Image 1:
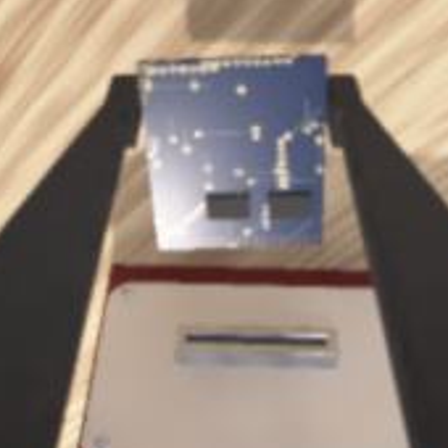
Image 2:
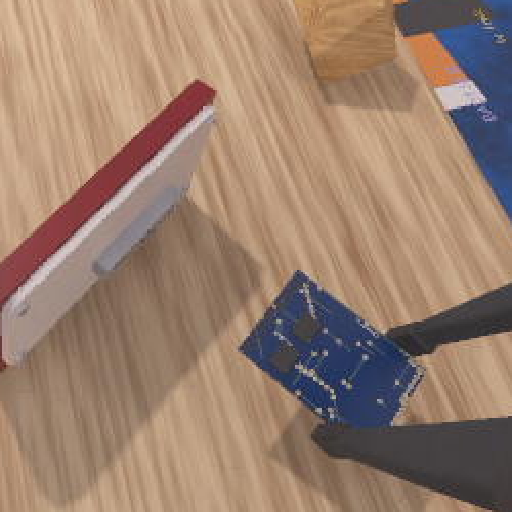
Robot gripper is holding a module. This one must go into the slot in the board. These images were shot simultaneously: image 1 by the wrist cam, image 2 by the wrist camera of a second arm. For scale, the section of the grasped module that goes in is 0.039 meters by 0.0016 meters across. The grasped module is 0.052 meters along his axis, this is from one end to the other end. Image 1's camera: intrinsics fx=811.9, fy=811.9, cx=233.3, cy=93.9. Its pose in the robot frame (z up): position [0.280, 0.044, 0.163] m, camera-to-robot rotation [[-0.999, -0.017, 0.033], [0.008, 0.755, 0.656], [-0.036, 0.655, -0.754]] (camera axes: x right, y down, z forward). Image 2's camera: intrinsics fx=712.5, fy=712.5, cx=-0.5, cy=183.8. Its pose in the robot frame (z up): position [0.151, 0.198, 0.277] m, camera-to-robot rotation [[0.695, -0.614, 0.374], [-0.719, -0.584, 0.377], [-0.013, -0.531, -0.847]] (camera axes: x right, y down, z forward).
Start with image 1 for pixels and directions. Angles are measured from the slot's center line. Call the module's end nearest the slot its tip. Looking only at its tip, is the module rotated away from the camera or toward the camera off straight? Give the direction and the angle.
Toward the camera, 7°
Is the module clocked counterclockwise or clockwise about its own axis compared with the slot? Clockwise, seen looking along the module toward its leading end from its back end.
counterclockwise
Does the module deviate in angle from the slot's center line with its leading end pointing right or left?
right
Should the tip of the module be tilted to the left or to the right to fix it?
The tip should be tilted to the left.
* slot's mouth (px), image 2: (145, 237)
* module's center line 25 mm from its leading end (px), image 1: (236, 163)
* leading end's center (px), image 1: (240, 245)
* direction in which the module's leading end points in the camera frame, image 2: [-0.74, -0.62, 0.26]
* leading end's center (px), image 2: (268, 308)
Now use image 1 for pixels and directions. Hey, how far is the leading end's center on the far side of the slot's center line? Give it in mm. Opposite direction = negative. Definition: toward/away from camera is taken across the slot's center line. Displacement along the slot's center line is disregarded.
-6.2
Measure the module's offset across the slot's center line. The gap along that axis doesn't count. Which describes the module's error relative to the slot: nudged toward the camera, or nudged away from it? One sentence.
It's nudged toward the camera.
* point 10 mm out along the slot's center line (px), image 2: (166, 253)
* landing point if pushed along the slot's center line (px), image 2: (154, 222)
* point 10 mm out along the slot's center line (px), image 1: (256, 318)
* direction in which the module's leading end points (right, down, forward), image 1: [0.04, 0.83, 0.56]
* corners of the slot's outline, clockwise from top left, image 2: (177, 203), (176, 206), (112, 273), (113, 270)
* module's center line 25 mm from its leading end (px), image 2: (329, 356)
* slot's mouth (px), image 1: (256, 338)
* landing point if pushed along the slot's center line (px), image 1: (241, 358)
